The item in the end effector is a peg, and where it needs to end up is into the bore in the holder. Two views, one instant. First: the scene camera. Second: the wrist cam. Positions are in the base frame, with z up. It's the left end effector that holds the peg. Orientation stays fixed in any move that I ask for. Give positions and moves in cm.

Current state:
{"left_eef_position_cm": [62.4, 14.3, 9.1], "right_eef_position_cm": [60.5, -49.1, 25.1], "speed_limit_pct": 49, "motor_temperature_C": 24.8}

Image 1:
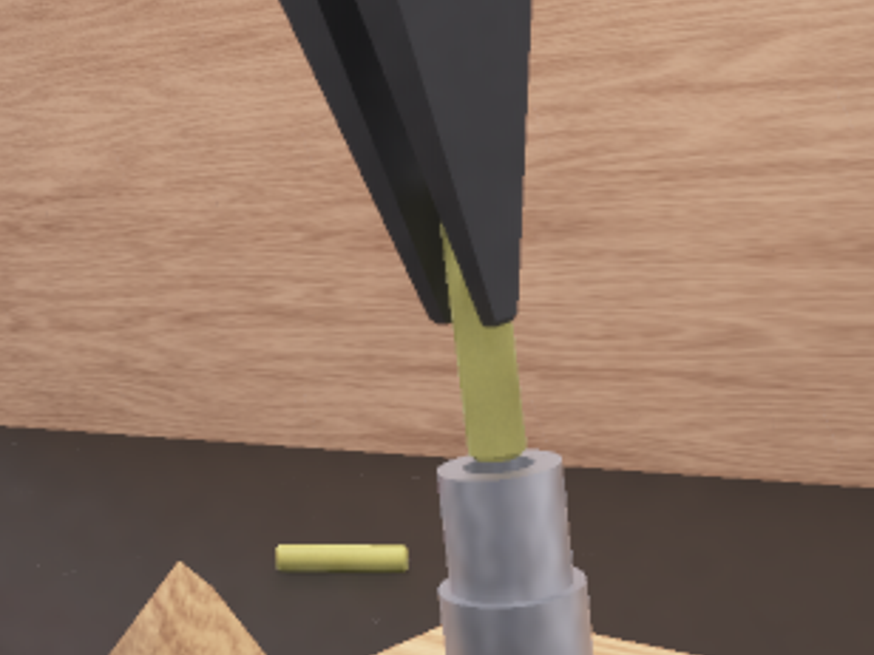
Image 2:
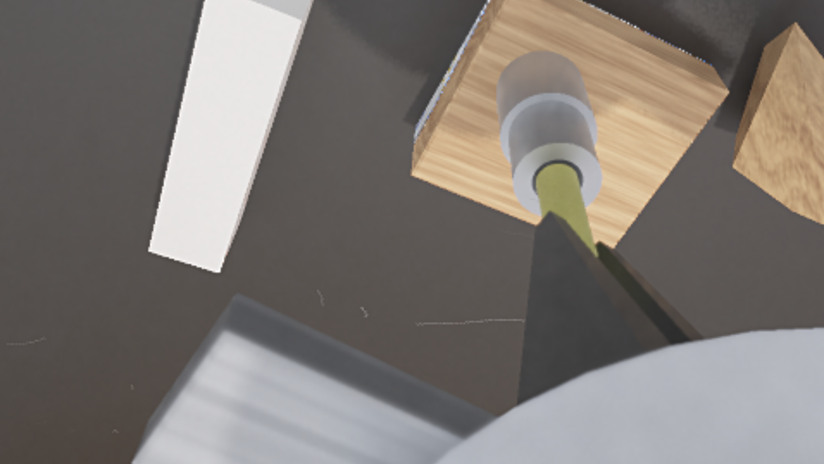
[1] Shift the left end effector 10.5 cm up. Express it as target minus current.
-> [0.0, 0.0, 10.5]
